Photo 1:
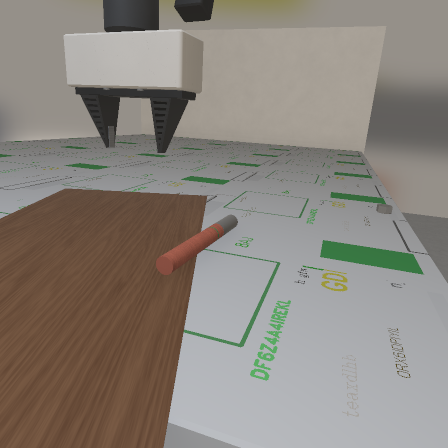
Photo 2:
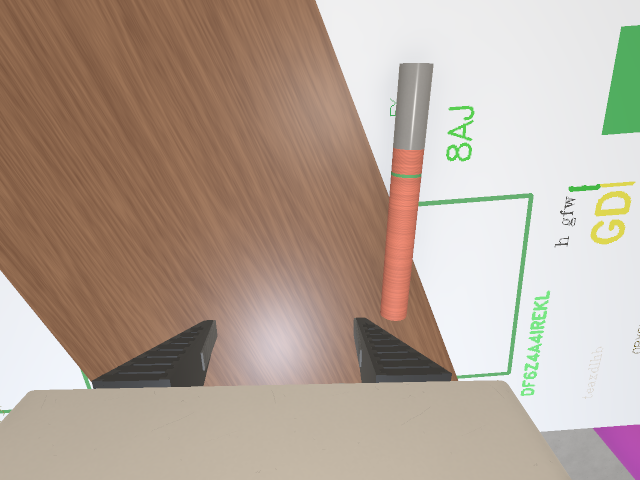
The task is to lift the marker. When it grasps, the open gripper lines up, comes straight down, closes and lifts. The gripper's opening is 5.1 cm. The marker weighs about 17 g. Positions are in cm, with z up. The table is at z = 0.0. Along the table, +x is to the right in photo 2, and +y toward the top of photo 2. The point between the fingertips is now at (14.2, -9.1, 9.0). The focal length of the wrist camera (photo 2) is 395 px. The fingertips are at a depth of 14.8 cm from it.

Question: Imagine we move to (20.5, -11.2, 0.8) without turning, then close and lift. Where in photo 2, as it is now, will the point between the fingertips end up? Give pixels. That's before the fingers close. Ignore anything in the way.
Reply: (401, 276)

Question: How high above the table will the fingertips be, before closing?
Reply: 0.8 cm

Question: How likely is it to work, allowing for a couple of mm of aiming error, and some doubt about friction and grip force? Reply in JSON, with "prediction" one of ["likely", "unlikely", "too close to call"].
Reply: {"prediction": "likely"}

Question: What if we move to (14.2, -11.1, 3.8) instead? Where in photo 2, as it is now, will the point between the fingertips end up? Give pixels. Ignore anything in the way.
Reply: (292, 301)

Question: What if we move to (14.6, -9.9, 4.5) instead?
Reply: (299, 287)
